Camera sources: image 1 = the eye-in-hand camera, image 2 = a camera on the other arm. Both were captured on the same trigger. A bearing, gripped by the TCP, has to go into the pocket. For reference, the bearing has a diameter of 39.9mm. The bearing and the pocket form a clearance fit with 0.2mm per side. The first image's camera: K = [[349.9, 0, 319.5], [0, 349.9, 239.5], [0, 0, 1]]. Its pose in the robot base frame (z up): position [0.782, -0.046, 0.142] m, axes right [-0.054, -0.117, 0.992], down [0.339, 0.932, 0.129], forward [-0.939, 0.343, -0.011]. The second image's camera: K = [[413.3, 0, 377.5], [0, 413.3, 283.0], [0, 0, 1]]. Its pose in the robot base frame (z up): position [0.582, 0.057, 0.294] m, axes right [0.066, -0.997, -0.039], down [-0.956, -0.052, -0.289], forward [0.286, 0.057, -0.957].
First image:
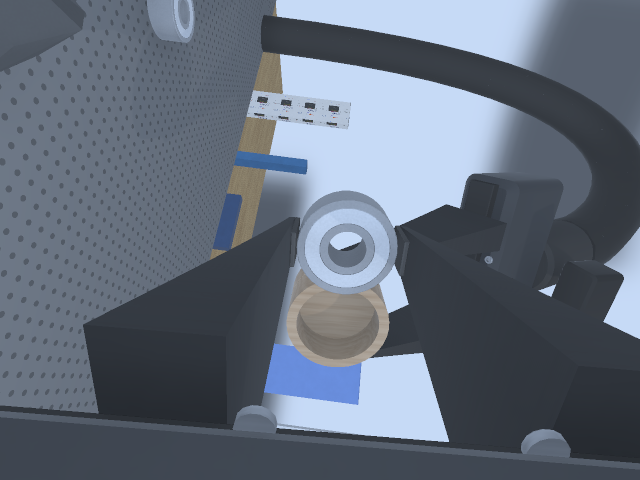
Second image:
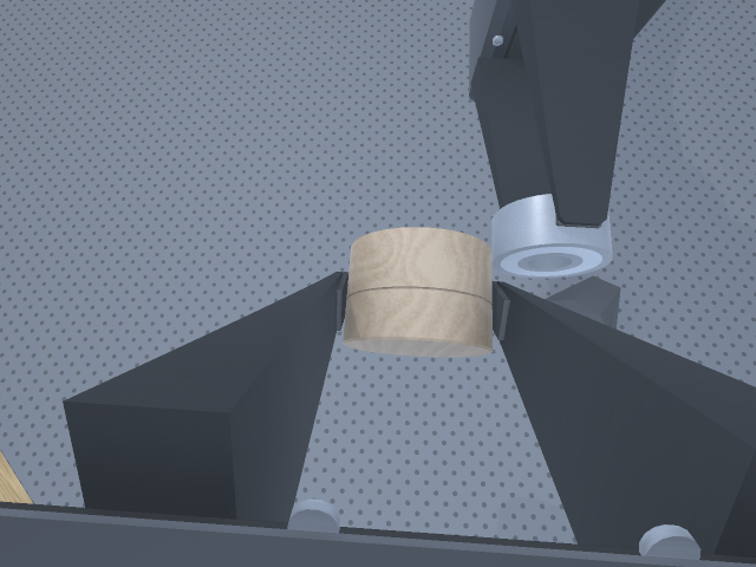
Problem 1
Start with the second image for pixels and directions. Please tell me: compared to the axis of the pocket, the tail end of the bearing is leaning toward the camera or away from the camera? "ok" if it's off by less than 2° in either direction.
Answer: ok

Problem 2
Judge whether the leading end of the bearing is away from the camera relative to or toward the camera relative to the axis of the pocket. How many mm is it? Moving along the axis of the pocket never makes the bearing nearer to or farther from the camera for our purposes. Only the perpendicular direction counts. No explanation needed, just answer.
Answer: Away, 12.4 mm

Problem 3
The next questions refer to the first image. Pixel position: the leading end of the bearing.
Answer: [345, 235]

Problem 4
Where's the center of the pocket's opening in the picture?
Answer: [337, 325]

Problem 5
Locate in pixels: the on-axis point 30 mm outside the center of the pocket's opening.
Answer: [339, 367]

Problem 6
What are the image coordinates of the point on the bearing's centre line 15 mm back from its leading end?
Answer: [346, 247]

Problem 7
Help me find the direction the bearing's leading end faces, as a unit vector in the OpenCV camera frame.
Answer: [0.03, -0.34, 0.94]

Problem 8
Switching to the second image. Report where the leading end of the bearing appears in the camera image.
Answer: [549, 263]

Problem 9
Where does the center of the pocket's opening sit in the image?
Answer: [420, 254]

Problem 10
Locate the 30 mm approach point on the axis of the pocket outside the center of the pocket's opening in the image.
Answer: [423, 179]

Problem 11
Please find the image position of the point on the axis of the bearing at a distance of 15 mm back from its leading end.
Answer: [547, 224]

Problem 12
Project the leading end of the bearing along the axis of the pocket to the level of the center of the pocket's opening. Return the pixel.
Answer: [549, 263]

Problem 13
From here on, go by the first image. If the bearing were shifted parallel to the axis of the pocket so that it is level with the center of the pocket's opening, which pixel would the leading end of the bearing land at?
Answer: [345, 235]
